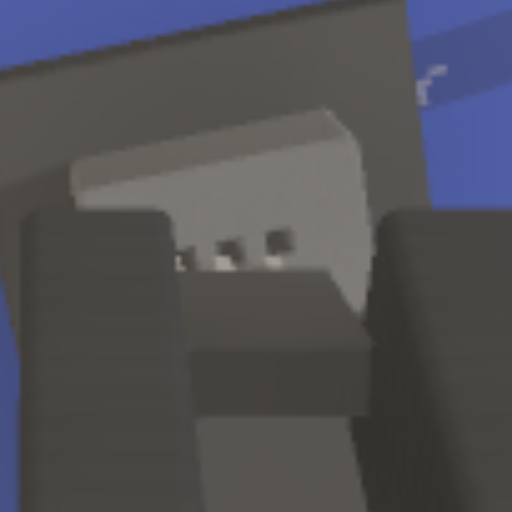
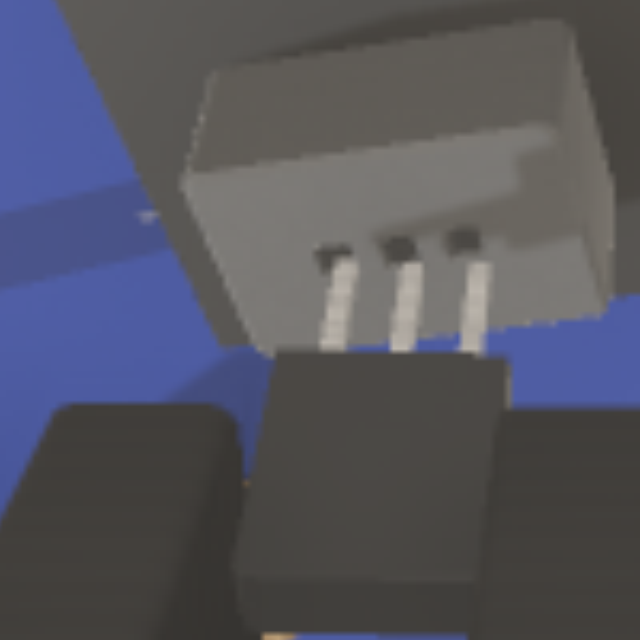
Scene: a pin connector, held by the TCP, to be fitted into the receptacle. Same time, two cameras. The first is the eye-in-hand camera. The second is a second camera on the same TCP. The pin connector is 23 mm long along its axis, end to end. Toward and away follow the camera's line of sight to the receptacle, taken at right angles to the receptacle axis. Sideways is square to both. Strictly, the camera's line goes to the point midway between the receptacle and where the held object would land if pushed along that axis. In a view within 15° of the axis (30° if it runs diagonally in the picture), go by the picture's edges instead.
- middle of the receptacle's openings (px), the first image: (230, 253)
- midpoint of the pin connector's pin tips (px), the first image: (220, 263)
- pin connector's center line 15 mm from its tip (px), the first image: (252, 335)
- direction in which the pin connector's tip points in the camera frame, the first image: [-0.03, -0.35, 0.93]
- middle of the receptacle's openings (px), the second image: (399, 252)
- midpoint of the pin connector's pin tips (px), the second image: (413, 268)
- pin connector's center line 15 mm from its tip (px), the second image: (382, 478)
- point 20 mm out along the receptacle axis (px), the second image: (355, 534)
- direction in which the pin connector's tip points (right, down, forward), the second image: [0.03, -0.76, 0.65]
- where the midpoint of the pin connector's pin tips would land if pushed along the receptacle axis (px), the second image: (416, 249)
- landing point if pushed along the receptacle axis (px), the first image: (217, 256)

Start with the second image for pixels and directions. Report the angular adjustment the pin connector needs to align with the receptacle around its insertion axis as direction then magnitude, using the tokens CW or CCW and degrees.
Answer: CCW 12

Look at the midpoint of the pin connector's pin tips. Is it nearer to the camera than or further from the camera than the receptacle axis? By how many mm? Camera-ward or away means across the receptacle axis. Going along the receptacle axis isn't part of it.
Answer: nearer, 0.4 mm

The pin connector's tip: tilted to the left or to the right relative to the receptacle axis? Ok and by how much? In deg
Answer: 0°
